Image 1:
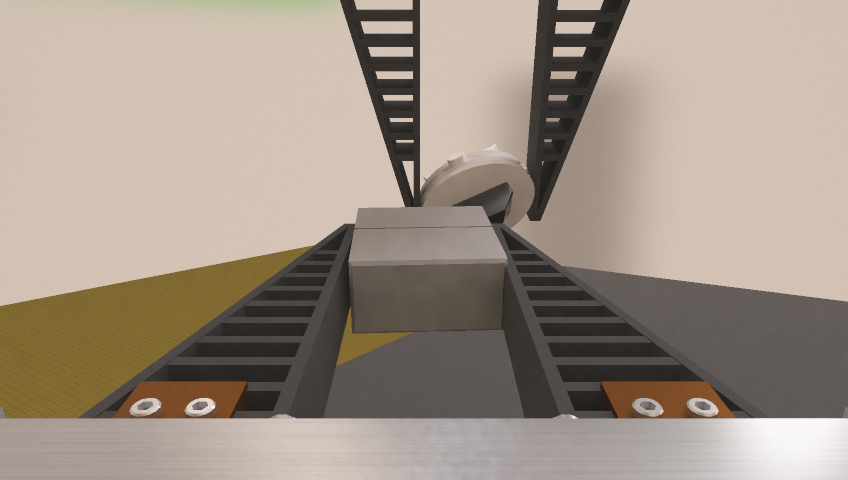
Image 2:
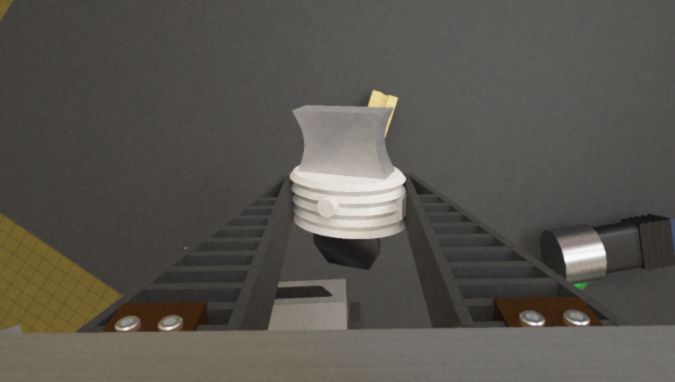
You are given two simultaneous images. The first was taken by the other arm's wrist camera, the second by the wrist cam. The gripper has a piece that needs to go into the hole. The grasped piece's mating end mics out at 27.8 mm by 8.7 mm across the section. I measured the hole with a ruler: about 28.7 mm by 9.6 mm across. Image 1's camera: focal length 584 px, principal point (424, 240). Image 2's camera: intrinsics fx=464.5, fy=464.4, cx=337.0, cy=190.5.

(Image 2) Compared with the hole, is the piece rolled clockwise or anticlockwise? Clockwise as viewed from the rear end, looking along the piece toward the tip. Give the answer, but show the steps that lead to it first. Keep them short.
Across its tip, its midline runs from (331, 259) to (371, 266)
Matched to the hole, that would run from (328, 264) to (372, 262)
So it's rolled about 25° clockwise
Answer: clockwise
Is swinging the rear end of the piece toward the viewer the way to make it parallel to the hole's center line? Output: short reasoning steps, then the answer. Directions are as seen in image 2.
If it were straight, the piece would be seen about 65° from end-on
It's seen about 61° from end-on
Its rear end leans 65 - 61 = 4° toward the viewer, so its tip points away from the viewer
Answer: no
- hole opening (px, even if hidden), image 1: (420, 236)
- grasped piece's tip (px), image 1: (483, 226)
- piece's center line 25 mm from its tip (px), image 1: (474, 200)
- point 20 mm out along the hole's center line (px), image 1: (417, 216)
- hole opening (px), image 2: (296, 292)
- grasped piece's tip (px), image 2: (350, 263)
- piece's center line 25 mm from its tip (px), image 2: (347, 204)
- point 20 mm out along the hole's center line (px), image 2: (292, 246)
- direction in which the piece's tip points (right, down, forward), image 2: [0.06, 0.94, 0.35]
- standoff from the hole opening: 11.1 mm
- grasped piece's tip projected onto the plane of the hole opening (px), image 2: (352, 288)
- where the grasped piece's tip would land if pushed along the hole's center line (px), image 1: (489, 237)
